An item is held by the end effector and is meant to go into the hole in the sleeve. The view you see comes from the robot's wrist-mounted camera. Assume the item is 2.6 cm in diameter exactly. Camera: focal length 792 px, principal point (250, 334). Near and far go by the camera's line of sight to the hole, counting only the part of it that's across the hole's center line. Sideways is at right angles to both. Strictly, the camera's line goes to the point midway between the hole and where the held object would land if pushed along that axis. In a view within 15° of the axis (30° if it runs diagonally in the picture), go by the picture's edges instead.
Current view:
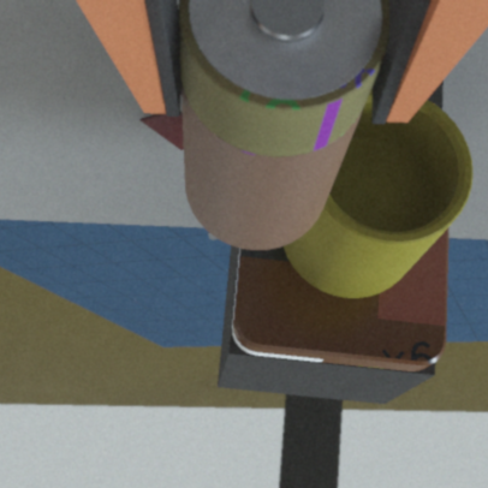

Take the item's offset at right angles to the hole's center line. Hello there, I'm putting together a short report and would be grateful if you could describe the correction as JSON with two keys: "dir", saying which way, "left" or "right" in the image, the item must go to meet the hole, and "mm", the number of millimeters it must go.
{"dir": "right", "mm": 21.5}
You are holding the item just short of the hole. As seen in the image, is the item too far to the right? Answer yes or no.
No
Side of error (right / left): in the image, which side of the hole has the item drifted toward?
Left
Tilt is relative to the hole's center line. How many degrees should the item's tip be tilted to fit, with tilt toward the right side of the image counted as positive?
-2°
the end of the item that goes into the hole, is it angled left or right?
right
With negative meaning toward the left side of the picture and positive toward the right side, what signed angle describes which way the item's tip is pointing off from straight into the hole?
+2°
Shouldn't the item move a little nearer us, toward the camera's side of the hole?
No
